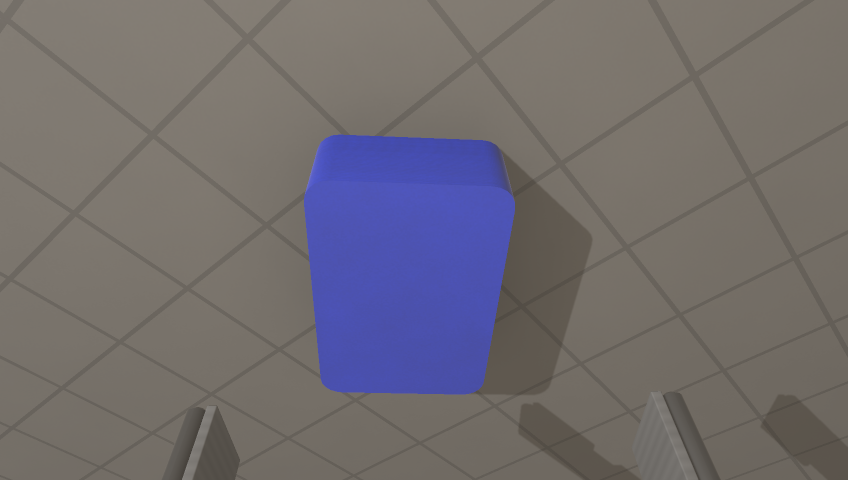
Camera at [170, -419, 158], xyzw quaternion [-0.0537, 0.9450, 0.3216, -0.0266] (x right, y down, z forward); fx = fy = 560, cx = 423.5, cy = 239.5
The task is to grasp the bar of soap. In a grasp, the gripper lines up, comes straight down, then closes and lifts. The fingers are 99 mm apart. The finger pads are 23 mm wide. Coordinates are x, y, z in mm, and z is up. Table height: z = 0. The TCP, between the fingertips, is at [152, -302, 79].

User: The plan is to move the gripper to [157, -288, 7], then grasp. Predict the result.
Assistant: It's held firmly, and lifts cleanly.

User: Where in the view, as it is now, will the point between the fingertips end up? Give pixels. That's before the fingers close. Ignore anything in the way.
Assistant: [408, 272]
